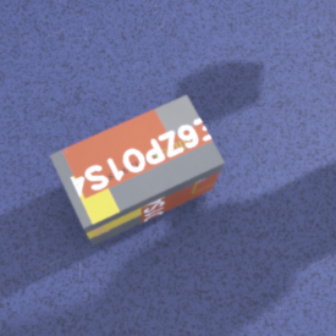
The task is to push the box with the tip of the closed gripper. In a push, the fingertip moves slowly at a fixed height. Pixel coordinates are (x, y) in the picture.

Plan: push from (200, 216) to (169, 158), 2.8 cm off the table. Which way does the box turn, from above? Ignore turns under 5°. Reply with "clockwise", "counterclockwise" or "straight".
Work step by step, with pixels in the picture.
In the picture, it goes mostly up.
The center of mass is at (137, 174).
The push's line passes right of the center of mass.
Pushing up, right of the center of mass, turns it counterclockwise.
Answer: counterclockwise
